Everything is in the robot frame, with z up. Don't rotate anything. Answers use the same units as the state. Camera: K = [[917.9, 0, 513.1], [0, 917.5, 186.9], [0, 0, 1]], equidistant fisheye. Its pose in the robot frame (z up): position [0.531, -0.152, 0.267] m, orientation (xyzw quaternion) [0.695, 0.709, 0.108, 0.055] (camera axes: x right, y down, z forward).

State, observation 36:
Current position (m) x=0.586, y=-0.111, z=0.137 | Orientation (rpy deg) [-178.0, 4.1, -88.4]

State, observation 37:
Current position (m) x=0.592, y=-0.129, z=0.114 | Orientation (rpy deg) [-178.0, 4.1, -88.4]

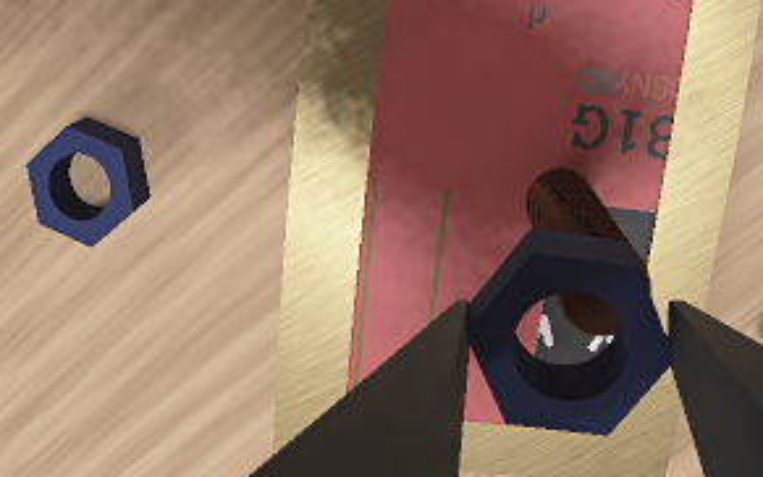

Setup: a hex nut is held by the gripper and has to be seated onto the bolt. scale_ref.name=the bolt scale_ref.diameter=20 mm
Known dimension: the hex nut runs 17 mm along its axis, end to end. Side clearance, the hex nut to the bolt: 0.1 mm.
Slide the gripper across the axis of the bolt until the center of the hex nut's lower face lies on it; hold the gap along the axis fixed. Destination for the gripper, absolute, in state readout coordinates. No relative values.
x=0.592, y=-0.119, z=0.114
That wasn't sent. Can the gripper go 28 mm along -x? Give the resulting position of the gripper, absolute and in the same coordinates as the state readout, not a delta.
x=0.564, y=-0.129, z=0.114
